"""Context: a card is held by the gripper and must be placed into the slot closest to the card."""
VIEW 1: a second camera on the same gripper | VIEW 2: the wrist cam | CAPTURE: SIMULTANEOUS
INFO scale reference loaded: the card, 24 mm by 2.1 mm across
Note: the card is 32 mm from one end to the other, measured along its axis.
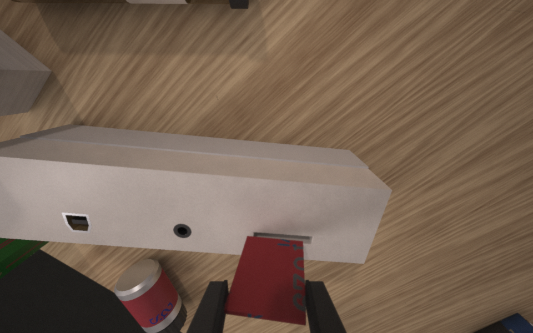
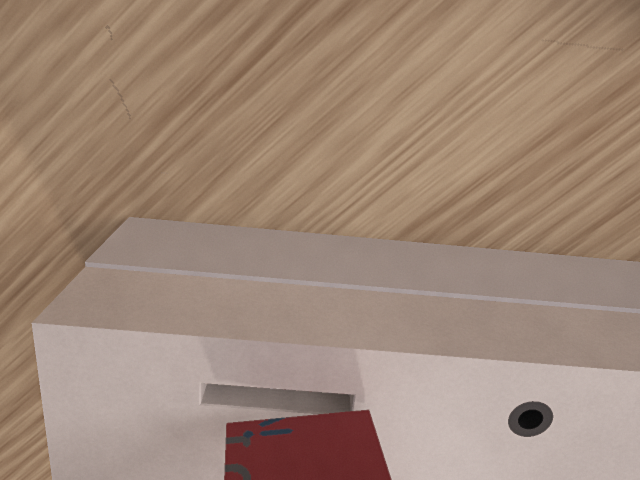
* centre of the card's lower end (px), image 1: (274, 240)
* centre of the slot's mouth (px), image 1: (283, 238)
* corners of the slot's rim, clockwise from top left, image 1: (254, 232), (312, 236), (311, 244), (253, 240)
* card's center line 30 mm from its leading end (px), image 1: (264, 310)
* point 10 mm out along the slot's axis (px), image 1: (284, 256)
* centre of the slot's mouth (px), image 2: (277, 399)
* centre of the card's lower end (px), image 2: (298, 420)
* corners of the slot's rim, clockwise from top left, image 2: (200, 383), (354, 395), (351, 415), (200, 404)
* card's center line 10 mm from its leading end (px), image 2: (305, 466)
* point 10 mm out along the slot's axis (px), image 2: (272, 442)
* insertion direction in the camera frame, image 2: [0.00, -0.38, 0.92]
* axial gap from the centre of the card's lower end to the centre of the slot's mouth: 3 mm
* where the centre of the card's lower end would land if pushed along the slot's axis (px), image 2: (299, 408)
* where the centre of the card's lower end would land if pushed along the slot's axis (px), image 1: (274, 235)

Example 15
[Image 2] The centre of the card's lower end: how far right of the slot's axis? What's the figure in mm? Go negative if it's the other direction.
4

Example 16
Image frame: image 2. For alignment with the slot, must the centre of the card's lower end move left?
yes

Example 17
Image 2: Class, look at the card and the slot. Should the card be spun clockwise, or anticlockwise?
clockwise

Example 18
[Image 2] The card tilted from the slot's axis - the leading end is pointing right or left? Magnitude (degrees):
left, 7.7 degrees

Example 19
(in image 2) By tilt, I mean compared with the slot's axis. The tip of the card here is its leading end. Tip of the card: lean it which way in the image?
Right

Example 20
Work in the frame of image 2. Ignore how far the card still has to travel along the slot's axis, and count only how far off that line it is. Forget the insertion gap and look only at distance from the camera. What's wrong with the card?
Too far from the camera.

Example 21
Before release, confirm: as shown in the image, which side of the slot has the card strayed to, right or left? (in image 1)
Left
